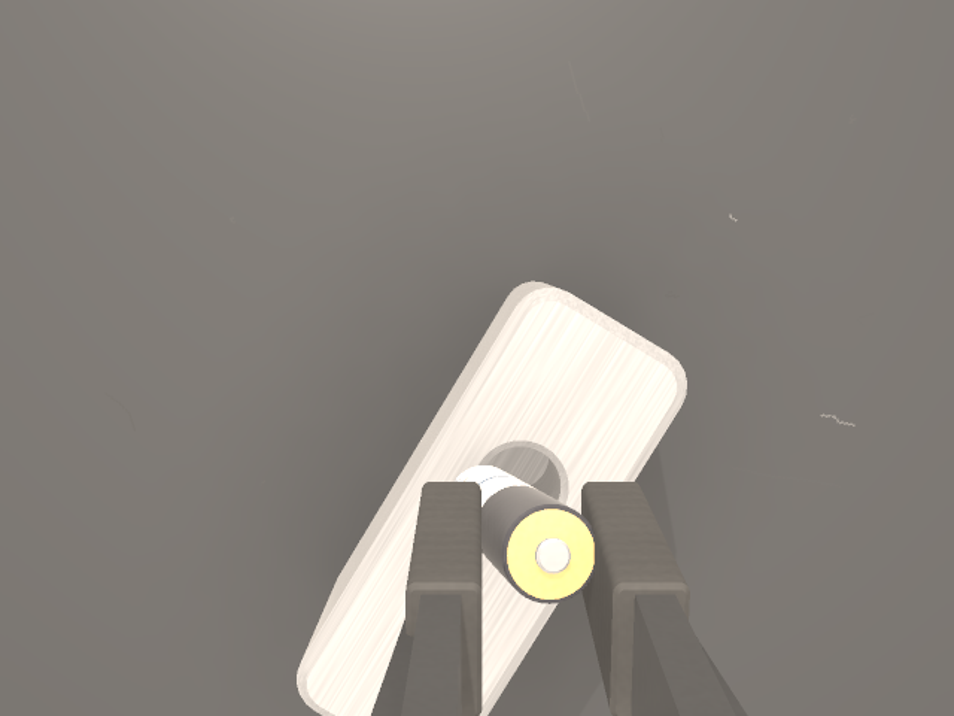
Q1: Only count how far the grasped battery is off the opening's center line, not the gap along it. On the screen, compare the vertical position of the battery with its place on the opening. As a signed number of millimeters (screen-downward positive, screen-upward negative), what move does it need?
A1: -1.6 mm
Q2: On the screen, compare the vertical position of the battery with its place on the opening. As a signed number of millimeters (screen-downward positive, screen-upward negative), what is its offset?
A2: +1.6 mm
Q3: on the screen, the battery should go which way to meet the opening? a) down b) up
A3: b
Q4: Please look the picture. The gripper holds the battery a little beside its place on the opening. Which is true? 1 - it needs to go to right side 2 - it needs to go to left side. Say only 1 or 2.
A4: 1
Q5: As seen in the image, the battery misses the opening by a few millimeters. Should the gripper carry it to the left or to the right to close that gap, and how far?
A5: To the right, 5.5 mm
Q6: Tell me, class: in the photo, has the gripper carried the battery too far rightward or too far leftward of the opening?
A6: It has carried it too far leftward.
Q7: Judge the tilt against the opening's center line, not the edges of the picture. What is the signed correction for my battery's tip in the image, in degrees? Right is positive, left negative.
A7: 9°
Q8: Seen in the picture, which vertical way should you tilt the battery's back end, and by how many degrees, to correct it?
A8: Down, 6°
